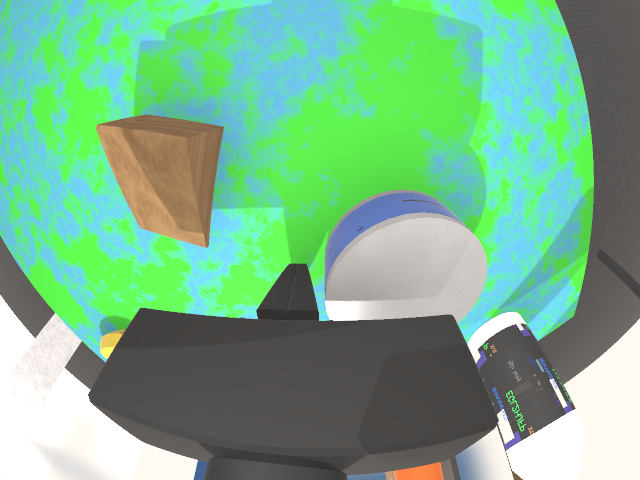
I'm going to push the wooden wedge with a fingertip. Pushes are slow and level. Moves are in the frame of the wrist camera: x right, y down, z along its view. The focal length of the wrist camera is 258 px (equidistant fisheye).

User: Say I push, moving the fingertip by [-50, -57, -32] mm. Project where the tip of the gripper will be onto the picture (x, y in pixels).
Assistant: [195, 163]

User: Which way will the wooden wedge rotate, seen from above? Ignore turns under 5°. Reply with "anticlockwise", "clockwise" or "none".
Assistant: anticlockwise

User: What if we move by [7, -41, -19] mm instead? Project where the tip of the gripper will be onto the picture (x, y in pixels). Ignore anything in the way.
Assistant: [310, 197]
